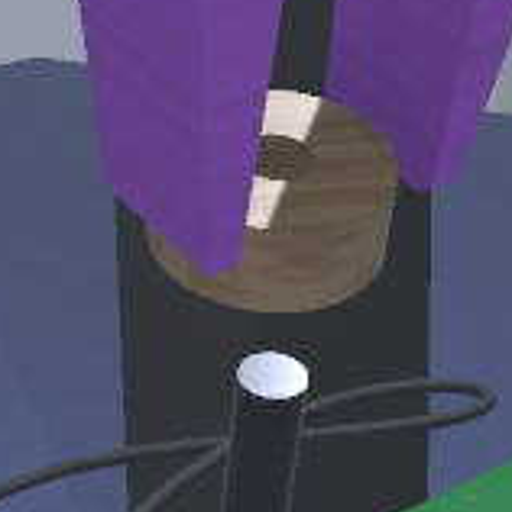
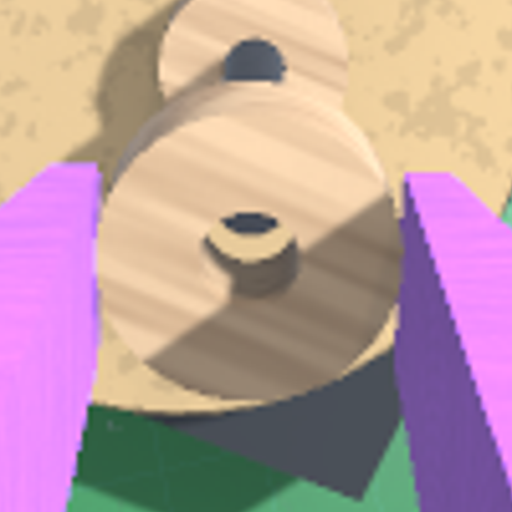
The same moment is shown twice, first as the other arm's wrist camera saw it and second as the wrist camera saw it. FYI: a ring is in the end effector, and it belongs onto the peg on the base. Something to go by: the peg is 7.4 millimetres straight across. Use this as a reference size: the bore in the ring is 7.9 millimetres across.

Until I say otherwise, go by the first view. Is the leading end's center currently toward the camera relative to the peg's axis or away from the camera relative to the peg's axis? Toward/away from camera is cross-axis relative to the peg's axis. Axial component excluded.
Away

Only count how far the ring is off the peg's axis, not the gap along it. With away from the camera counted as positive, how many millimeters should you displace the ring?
-2.6 mm

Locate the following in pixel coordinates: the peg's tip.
(273, 375)

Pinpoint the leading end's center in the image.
(265, 240)

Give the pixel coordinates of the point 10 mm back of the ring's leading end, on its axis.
(276, 157)

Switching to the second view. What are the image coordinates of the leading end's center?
(250, 216)

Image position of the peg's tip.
(251, 199)

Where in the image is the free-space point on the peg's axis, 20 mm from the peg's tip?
(249, 278)

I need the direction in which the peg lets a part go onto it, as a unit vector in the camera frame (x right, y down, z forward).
[-0.01, -0.21, 0.98]

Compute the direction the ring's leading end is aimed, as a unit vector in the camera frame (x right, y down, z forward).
[-0.01, -0.21, 0.98]

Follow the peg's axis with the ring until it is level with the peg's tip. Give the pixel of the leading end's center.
(251, 162)

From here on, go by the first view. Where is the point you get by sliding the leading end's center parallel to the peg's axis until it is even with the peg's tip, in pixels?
(251, 356)
